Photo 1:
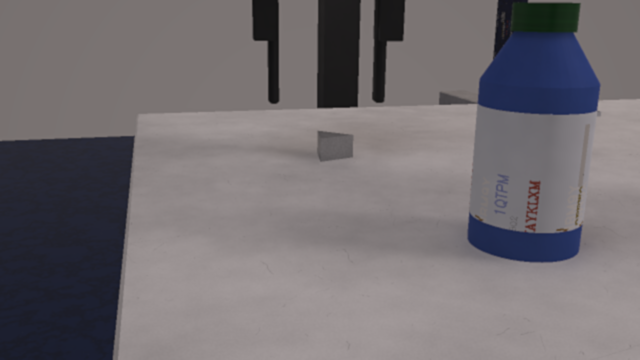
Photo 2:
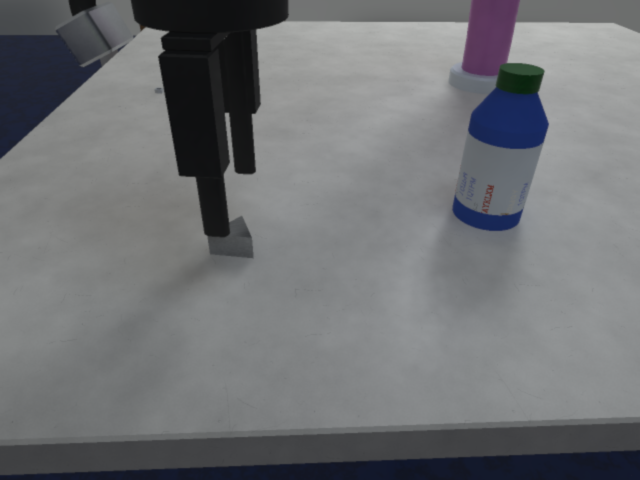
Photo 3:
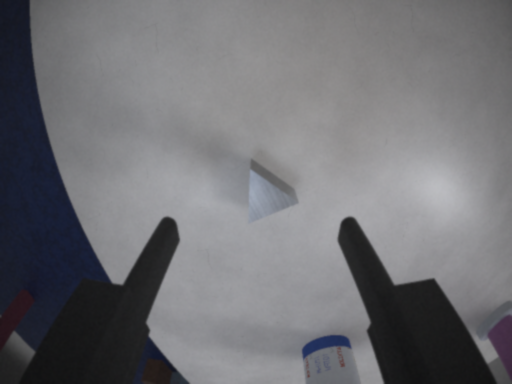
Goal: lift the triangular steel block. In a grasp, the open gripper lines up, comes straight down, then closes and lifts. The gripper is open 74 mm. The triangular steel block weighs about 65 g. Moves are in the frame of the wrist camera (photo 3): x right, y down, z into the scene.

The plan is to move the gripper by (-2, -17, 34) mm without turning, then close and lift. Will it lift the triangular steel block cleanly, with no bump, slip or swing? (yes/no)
yes
